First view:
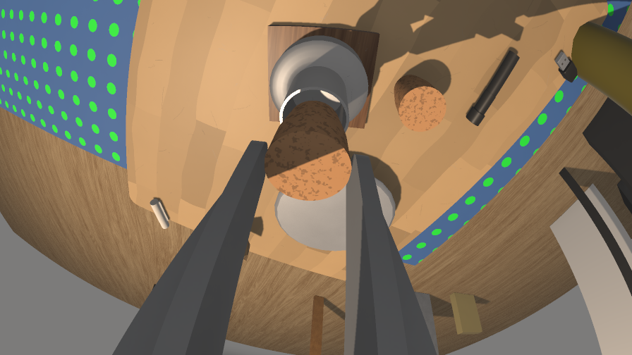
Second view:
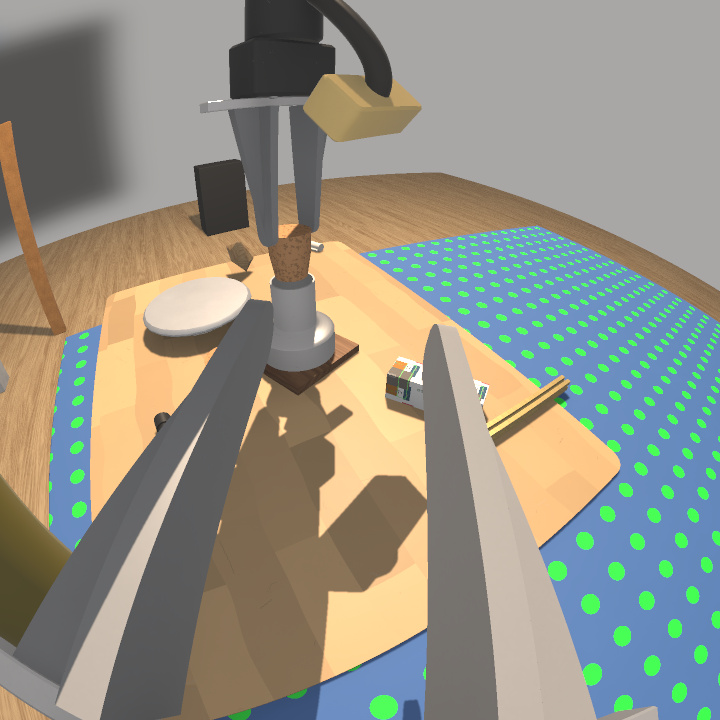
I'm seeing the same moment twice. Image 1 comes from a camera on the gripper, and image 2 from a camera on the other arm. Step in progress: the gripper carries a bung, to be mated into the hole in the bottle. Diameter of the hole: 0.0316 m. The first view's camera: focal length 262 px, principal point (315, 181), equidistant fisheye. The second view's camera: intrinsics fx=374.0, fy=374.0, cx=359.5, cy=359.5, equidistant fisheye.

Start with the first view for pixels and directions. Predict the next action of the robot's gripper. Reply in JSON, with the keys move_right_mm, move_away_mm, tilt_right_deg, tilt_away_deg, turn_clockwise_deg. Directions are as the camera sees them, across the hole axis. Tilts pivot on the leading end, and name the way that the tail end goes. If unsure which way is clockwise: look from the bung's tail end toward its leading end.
{"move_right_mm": 0.0, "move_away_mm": -0.4, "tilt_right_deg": 0, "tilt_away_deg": 0, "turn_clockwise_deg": 0}

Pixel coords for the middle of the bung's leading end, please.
(313, 124)

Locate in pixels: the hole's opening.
(314, 119)

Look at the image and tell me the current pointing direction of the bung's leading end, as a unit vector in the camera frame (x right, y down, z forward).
[0.06, -0.65, 0.76]

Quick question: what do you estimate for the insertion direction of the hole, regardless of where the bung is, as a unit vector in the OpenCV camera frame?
[0.06, -0.65, 0.76]

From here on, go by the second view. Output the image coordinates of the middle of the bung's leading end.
(291, 274)

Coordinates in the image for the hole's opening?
(292, 279)

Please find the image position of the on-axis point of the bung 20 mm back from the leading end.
(289, 250)

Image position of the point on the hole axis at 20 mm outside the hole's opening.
(290, 255)

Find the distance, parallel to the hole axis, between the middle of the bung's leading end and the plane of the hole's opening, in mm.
4 mm

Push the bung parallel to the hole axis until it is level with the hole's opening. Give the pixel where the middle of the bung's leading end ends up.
(291, 279)

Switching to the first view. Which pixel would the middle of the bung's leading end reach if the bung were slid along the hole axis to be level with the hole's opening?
(314, 120)
